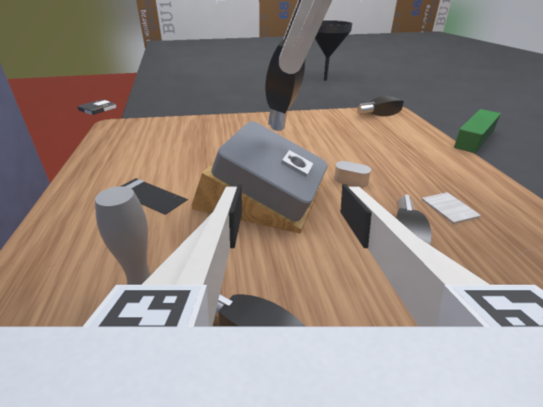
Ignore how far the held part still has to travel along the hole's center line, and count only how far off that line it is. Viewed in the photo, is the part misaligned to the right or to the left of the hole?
Left
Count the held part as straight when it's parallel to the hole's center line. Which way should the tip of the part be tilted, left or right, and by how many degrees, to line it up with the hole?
Left, 12.3 degrees
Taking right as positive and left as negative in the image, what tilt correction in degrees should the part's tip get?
-12.3°
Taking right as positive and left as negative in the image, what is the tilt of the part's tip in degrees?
12.3°
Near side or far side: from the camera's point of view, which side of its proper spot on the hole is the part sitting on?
Far side
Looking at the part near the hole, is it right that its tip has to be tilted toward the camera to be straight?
Yes
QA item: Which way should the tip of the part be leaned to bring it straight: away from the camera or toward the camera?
The tip should be leaned 12.7° toward the camera.
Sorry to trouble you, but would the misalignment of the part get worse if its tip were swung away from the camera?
Yes
